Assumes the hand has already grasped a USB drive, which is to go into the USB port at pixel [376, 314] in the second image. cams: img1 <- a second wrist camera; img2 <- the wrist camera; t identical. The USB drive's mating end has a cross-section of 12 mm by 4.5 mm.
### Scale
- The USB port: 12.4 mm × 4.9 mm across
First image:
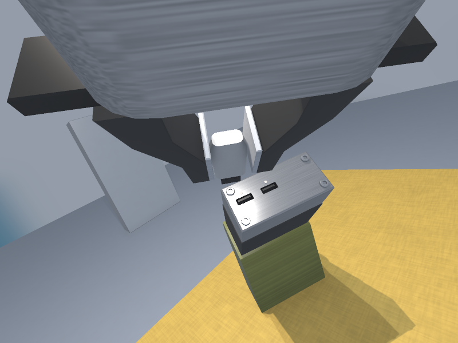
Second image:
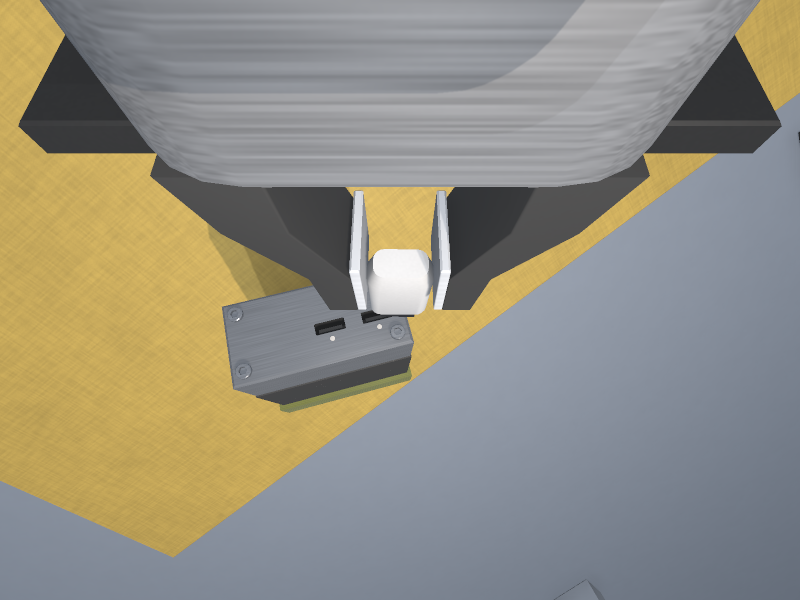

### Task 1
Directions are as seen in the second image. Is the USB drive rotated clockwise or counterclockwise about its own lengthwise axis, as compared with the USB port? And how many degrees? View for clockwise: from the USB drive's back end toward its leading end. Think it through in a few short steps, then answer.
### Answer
Across its leading end, its midline runs from [380, 310] to [414, 311]
Matched to the USB port, that would run from [381, 314] to [413, 306]
So it's rolled about 15° clockwise
Answer: 15 degrees clockwise
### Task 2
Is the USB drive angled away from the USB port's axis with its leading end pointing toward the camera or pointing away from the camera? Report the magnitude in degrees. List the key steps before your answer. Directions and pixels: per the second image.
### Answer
If it were straight, the USB drive would be seen about 17° from end-on
It's seen about 17° from end-on
Its back end leans 17 - 17 = 0°
Answer: 0 degrees
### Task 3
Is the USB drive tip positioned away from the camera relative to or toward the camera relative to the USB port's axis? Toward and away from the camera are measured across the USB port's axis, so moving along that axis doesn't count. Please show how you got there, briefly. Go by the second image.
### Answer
The second image: leading end at [397, 310], USB port at [376, 314]
The first image: leading end at [230, 179], USB port at [244, 199]
Let g be the gap along the axis, d the offset away from the second image's camera, and s the offset to the right in the second image
s ≈ 8.1 mm
In the second image it looks 0.7 mm out along the axis: 0.28 g + 0.96 d - 0.08 s = 0.7
In the first image it looks 11.5 mm out along the axis: 0.39 g - 0.89 d - 0.25 s = 11.5
Solving: g = 22.7 mm, d = -5.2 mm
Answer: Toward
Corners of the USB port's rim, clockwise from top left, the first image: [235, 199], [251, 192], [254, 198], [238, 205]
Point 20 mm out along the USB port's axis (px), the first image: [245, 186]
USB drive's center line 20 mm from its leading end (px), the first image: [229, 162]
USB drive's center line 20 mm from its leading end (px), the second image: [398, 292]
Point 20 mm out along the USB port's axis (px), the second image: [374, 299]
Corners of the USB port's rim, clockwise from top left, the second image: [360, 312], [389, 305], [392, 316], [363, 324]
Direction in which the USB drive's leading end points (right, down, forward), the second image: [-0.03, 0.31, 0.95]
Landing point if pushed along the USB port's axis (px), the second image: [396, 326]
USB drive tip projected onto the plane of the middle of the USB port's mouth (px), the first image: [231, 194]
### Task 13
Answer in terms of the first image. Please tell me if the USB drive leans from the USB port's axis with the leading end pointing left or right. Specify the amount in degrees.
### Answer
0 degrees
